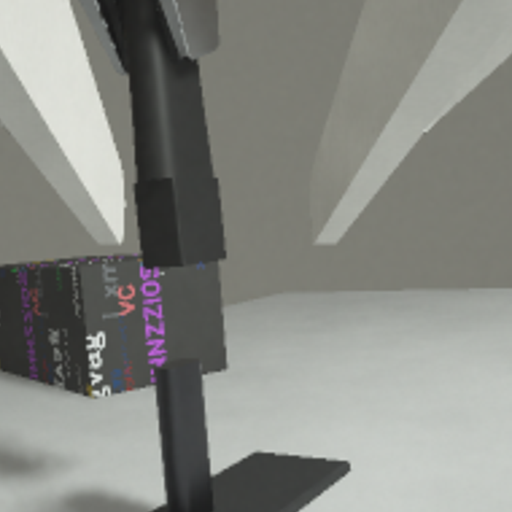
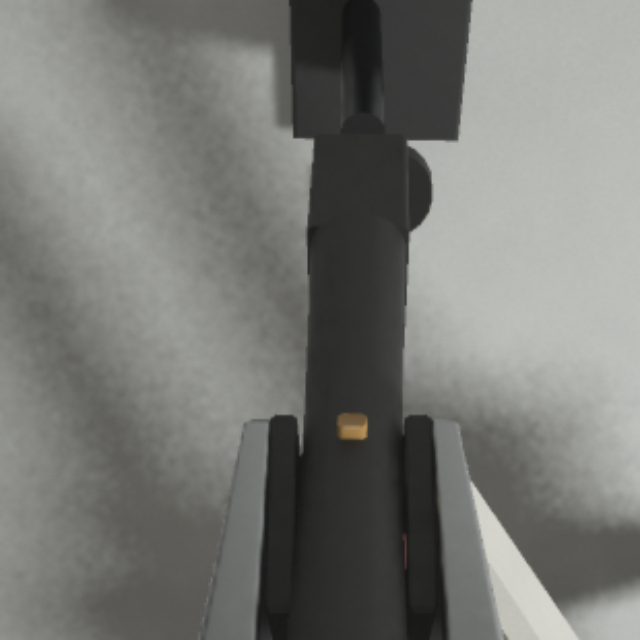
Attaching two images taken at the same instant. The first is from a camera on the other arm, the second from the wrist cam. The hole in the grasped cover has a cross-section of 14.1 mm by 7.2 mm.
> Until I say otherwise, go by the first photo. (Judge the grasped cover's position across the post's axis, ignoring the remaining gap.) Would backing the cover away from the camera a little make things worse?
Yes
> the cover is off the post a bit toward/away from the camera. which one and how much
away, 6.0 mm
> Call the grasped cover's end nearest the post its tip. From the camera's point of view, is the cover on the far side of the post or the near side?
The far side
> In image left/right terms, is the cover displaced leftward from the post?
No
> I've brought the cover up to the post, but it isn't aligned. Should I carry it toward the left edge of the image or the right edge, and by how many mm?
The left edge, 3.7 mm
